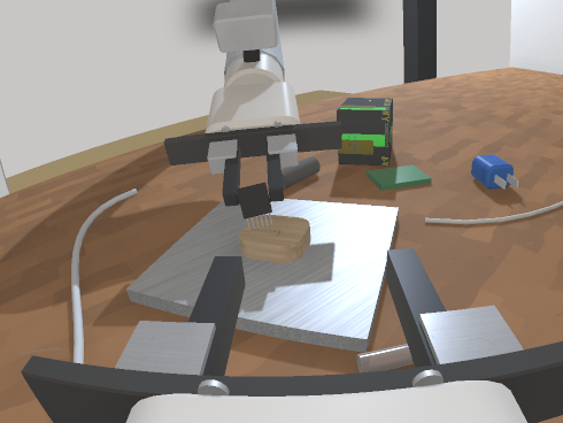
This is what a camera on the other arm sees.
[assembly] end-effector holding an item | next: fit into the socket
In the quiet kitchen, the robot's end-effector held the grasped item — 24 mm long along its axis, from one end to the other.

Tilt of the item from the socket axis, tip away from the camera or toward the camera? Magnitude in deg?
Toward, 20 degrees
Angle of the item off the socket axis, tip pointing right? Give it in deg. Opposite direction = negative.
7
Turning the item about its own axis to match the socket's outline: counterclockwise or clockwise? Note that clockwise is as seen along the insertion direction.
Clockwise
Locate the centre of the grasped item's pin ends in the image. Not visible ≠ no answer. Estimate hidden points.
(261, 227)
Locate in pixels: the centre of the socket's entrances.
(264, 230)
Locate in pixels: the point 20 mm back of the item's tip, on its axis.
(252, 192)
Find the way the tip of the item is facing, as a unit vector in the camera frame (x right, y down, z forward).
[0.22, 0.97, 0.12]
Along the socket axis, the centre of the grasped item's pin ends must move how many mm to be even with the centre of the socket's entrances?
3.1 mm
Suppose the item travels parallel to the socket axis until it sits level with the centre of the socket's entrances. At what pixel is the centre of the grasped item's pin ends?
(261, 232)
